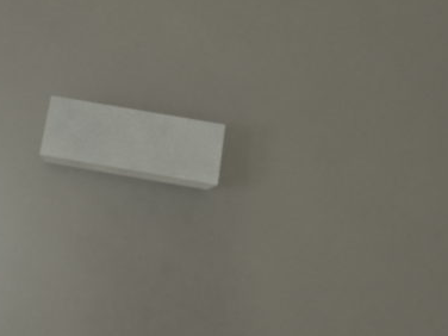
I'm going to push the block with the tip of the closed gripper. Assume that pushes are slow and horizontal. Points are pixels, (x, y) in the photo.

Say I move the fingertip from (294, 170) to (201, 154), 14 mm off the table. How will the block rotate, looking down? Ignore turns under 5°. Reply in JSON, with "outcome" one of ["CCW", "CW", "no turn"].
{"outcome": "no turn"}
